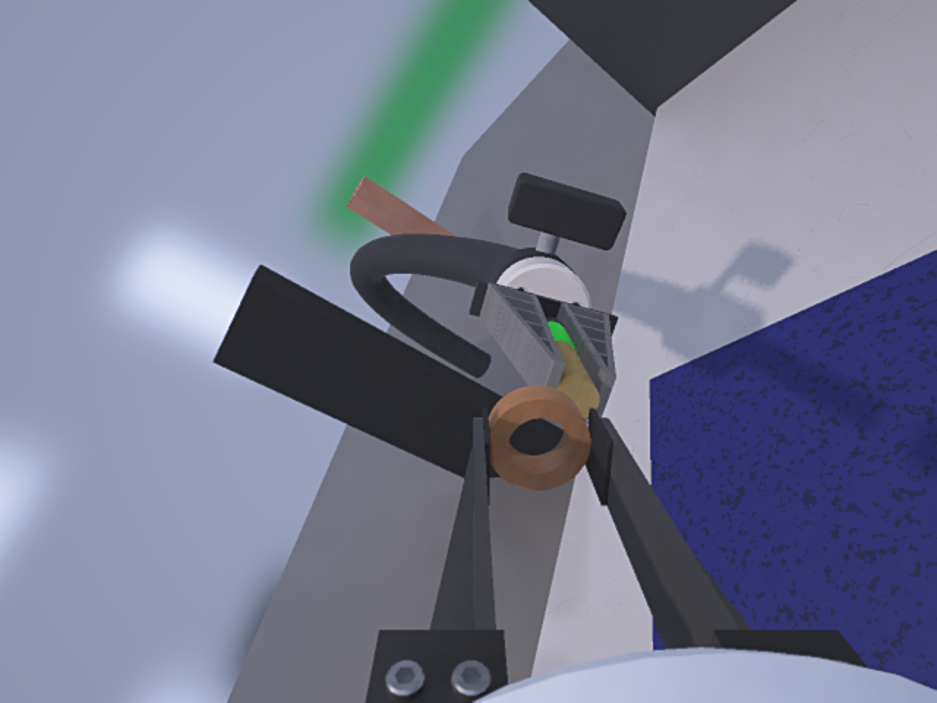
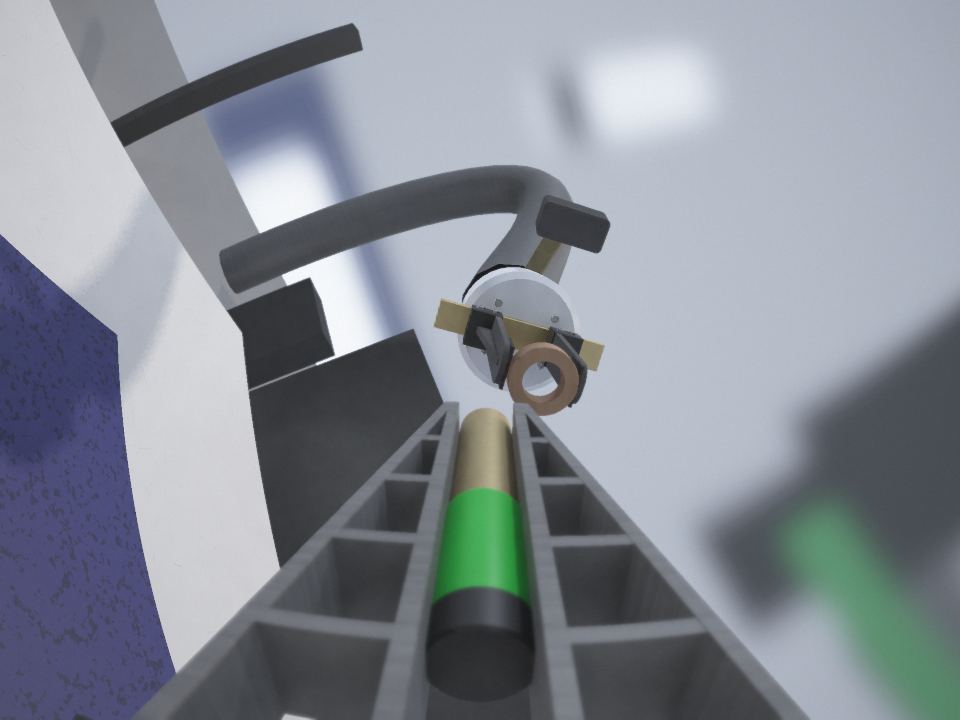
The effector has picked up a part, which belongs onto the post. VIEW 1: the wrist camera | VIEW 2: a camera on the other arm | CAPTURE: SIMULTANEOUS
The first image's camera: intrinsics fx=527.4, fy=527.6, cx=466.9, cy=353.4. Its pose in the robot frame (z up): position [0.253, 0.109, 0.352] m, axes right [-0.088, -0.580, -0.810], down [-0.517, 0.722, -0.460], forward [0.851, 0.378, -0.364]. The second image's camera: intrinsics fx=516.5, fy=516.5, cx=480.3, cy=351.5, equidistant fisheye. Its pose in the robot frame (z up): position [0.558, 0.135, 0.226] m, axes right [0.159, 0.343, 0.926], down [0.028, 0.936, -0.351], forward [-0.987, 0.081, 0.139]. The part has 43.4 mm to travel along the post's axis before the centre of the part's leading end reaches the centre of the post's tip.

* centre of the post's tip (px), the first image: [578, 400]
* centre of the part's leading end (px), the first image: [534, 429]
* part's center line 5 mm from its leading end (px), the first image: [537, 438]
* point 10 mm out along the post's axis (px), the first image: [583, 411]
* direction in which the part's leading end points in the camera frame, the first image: [0.00, -0.32, 0.95]
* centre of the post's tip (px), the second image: [485, 431]
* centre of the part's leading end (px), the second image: [543, 382]
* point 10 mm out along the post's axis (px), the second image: [485, 420]
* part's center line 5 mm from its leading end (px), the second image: [541, 379]
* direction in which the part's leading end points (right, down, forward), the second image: [0.02, 0.21, -0.98]
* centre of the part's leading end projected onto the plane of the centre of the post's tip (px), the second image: [557, 422]
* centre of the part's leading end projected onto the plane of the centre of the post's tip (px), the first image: [523, 377]
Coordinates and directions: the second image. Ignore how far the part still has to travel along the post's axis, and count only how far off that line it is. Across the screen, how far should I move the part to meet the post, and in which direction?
22.1 mm to the left
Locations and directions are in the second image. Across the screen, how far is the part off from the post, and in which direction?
22.1 mm to the right
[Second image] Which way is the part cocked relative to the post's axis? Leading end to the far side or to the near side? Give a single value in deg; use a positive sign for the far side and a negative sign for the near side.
-1
